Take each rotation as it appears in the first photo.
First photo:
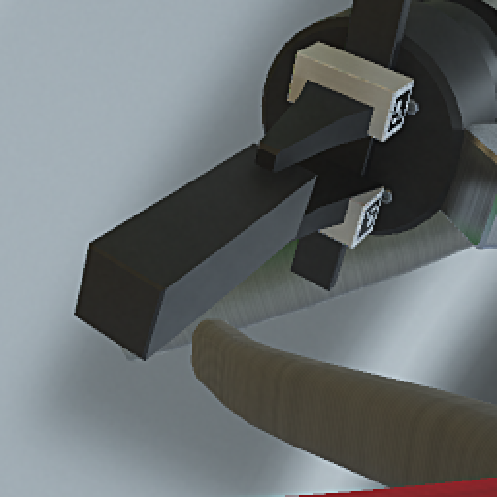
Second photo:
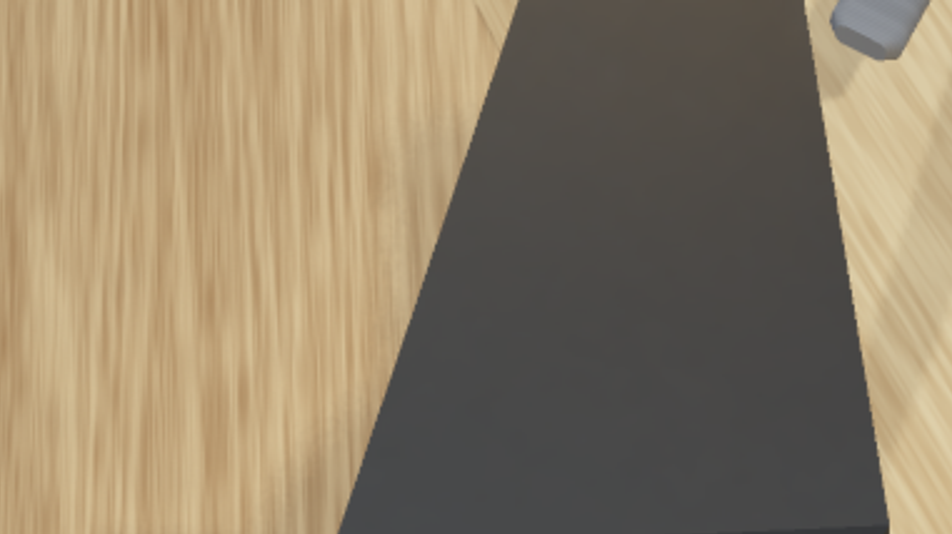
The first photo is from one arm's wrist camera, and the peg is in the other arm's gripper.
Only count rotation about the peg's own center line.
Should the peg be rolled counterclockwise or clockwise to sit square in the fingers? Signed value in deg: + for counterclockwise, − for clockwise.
+4
